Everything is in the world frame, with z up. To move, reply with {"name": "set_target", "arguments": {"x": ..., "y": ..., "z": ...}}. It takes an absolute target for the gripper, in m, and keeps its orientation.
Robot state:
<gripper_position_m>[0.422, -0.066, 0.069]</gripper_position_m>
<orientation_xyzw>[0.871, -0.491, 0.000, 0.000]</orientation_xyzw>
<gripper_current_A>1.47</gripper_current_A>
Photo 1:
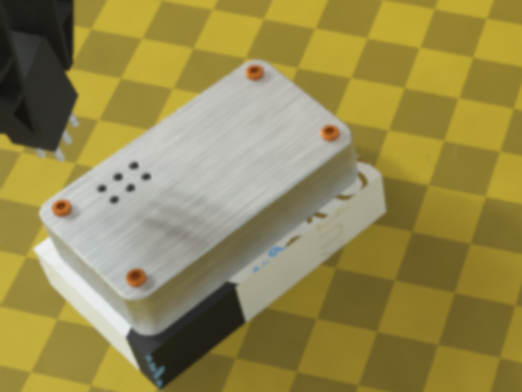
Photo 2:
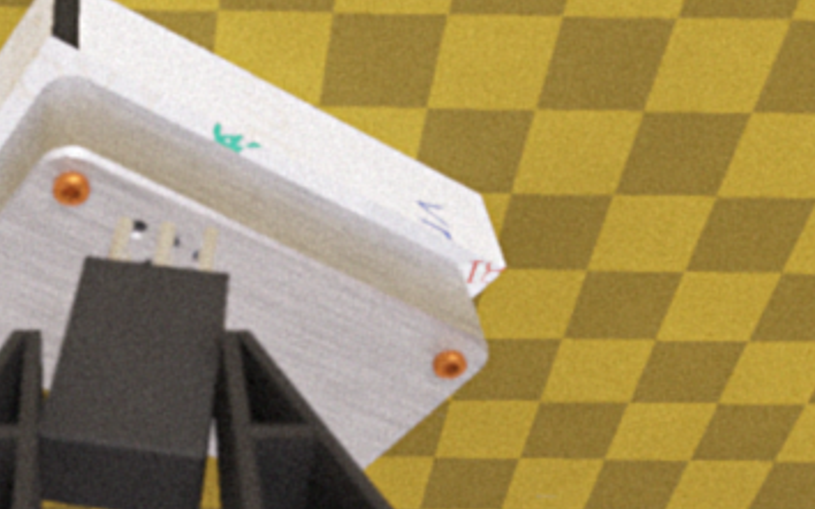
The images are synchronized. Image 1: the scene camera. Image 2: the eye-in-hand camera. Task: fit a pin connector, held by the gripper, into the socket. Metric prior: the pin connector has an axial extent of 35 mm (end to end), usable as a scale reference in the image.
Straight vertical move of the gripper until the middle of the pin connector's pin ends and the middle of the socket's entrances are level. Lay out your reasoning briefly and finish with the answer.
Now at [0.422, -0.066, 0.069]
Move by [0.000, 0.000, -0.013]
x: 0.422 + 0.000 = 0.422
y: -0.066 + 0.000 = -0.066
z: 0.069 - 0.013 = 0.056
So: {"name": "set_target", "arguments": {"x": 0.422, "y": -0.066, "z": 0.056}}
